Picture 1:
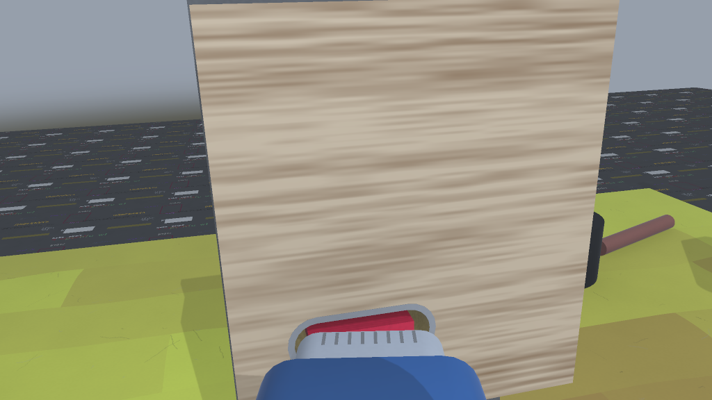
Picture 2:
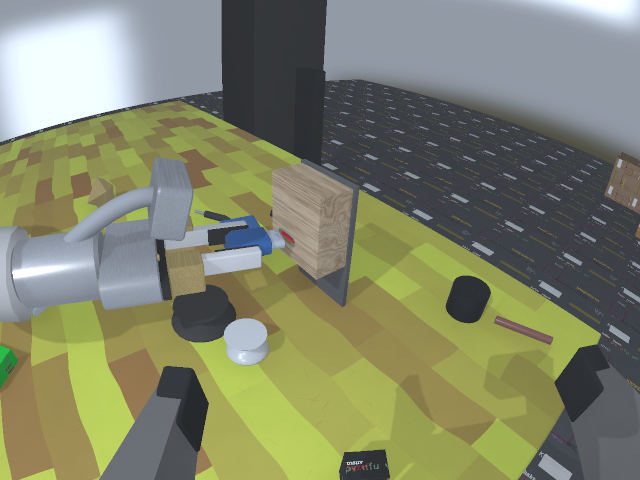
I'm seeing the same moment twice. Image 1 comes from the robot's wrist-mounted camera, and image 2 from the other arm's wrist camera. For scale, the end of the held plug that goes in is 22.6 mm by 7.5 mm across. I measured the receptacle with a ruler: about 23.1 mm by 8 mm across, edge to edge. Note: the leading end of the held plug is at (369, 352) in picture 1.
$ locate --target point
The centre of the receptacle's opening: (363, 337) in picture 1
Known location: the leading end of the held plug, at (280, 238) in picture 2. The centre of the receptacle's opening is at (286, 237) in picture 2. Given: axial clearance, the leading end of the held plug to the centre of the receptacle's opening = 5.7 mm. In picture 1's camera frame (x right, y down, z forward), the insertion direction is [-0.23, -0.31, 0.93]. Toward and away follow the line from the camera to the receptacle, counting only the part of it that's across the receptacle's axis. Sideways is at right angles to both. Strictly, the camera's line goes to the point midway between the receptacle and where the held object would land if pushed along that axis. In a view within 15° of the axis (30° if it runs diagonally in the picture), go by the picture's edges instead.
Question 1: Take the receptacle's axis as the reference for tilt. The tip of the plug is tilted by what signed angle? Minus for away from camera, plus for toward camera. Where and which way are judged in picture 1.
-9°
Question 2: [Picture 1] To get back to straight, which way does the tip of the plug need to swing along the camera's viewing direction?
Toward the camera
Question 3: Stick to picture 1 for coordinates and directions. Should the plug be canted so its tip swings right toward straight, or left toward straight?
Left
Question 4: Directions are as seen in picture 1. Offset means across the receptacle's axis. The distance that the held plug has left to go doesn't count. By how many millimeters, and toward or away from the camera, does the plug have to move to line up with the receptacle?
1.1 mm away from the camera.
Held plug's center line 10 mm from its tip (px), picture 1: (370, 391)
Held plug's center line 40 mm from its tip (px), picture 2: (232, 244)
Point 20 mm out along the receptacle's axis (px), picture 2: (265, 245)
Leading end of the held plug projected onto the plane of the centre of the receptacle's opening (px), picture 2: (286, 236)
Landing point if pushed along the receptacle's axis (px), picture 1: (361, 332)
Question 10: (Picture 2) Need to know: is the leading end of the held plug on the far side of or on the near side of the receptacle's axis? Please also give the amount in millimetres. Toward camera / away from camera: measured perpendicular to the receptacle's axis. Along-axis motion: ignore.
Near side, 0.3 mm
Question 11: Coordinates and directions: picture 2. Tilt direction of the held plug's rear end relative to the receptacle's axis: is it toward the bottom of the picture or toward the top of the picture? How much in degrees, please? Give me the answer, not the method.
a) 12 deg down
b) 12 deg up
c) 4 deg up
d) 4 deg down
b
